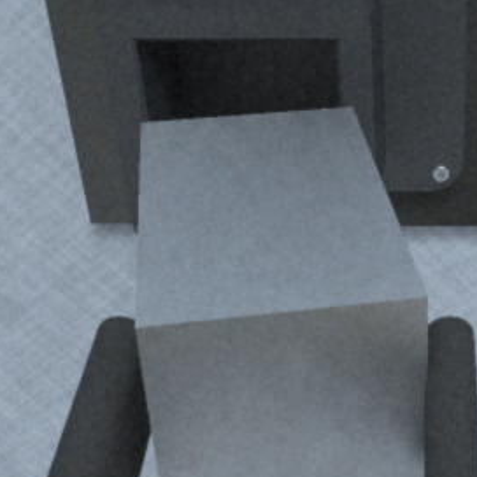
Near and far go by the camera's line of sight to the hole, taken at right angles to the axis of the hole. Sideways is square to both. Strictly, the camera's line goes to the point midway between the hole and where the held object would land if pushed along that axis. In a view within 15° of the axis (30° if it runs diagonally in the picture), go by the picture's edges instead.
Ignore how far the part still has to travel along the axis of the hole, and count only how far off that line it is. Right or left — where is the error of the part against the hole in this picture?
Right
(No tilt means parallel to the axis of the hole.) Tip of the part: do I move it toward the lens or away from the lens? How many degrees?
Toward the lens, 7.2°
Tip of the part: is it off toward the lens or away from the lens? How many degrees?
Away from the lens, 7.2°
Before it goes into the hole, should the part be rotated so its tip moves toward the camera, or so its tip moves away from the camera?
It should be rotated so its tip moves toward the camera.
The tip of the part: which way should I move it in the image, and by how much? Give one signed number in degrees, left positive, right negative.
-11.4°
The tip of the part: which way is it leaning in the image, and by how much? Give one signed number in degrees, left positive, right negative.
11.4°
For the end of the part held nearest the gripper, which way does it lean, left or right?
right
